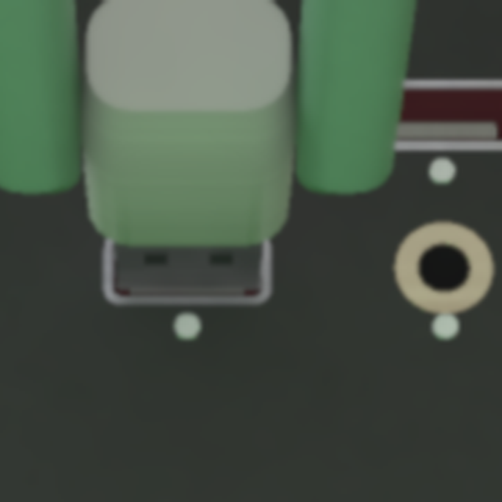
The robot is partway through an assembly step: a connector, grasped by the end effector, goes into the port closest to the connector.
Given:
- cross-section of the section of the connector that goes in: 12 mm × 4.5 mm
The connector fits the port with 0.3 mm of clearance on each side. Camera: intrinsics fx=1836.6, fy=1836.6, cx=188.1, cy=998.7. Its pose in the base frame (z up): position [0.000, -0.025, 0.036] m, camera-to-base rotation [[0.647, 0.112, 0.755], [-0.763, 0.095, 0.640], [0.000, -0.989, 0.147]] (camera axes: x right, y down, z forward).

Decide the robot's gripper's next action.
Tilt the connector's rear end 4° away from the camera, pivoting on its tip. Then guide it straight in.
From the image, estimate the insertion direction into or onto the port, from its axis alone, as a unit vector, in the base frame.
[0.76, 0.65, 0.00]
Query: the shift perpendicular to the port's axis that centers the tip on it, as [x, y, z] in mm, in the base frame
[-0.1, 0.1, -0.1]
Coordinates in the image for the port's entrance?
(187, 268)
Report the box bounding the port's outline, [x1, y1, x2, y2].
[112, 240, 262, 296]
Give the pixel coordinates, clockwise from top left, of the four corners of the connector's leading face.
(116, 239), (260, 239), (260, 291), (116, 291)
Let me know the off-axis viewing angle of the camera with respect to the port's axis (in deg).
30°
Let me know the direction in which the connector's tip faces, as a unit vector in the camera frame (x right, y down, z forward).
[0.00, 0.07, 1.00]
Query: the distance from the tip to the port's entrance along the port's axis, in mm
0.2 mm
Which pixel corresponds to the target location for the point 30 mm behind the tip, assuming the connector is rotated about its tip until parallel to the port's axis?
(188, 24)
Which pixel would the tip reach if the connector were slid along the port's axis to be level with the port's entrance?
(188, 267)
